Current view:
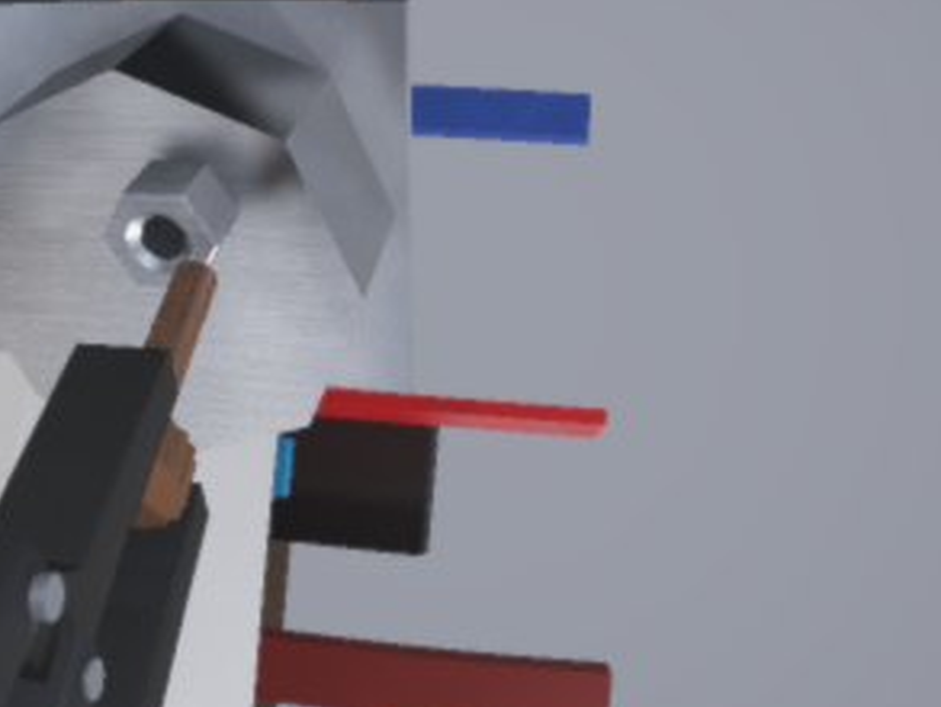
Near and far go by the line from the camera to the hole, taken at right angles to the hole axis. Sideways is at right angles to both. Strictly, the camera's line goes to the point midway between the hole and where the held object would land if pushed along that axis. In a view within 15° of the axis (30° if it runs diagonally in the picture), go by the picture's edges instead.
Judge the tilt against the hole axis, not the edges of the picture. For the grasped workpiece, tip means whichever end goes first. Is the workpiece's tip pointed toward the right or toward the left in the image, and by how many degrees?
Toward the left, 8°

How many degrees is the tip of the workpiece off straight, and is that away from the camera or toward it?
4°, toward the camera

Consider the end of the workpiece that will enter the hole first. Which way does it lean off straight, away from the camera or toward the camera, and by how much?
Toward the camera, 4°

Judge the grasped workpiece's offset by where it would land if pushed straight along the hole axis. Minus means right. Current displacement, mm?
-9 mm
